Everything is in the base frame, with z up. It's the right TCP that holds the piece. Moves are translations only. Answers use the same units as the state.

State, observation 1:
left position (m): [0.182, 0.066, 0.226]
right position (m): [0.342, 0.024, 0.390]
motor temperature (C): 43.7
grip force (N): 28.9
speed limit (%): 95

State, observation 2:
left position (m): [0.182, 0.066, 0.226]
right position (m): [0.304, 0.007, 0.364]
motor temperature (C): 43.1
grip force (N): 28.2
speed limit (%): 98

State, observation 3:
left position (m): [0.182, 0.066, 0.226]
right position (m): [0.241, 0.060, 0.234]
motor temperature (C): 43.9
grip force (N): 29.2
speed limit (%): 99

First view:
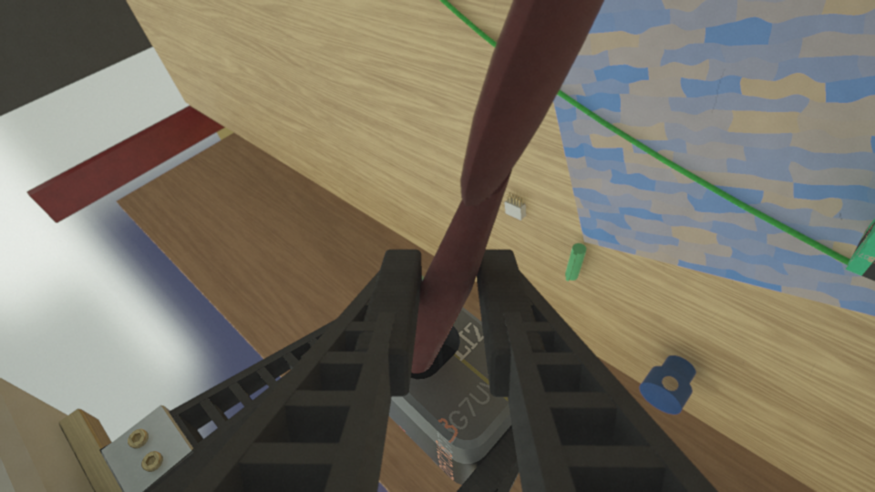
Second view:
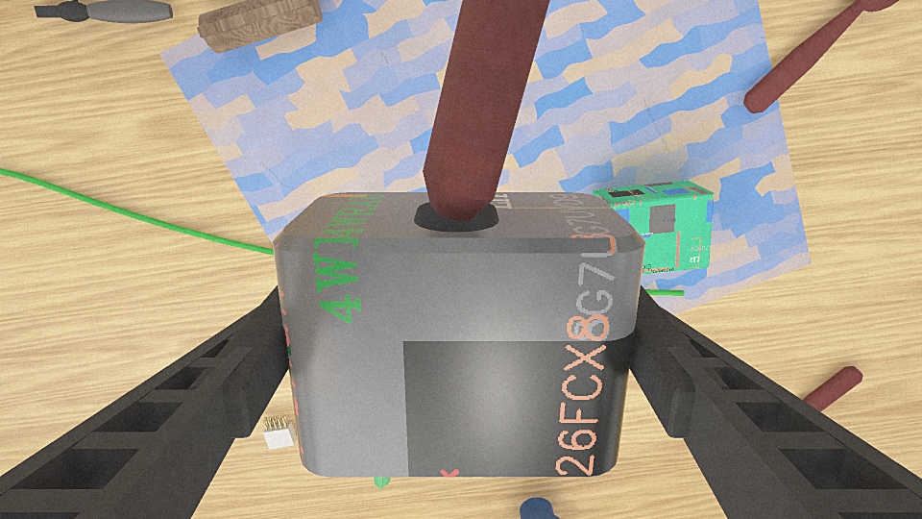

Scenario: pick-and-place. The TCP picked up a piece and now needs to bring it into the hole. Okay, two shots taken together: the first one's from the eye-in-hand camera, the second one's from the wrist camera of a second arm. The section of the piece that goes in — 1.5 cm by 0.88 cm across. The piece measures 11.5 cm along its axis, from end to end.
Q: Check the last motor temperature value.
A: 43.9 C
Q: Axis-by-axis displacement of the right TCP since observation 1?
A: [-0.101, 0.036, -0.156]
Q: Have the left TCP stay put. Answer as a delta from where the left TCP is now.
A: [0.000, 0.000, 0.000]
